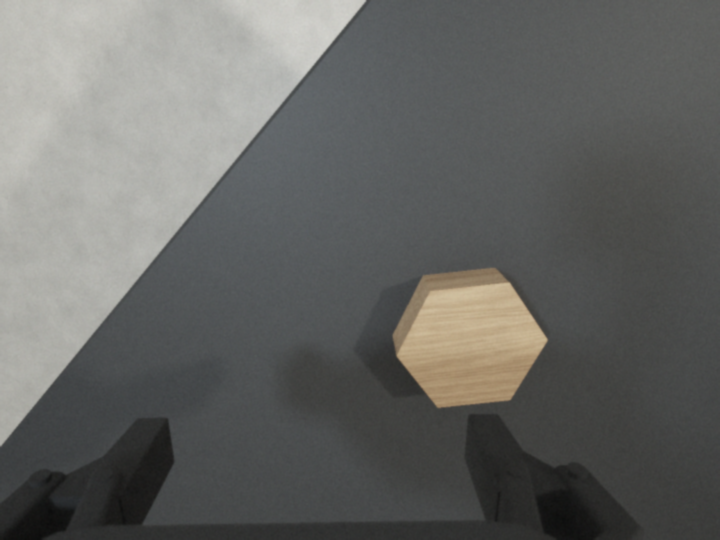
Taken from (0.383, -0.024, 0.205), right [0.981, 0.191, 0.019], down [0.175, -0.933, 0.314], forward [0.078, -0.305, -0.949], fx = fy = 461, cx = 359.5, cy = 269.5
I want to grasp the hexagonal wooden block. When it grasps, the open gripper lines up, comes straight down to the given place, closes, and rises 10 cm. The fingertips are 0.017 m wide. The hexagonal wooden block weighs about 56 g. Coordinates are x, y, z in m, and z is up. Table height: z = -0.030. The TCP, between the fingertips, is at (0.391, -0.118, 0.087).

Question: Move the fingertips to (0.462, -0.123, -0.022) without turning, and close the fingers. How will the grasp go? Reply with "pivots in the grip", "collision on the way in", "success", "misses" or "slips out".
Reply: success
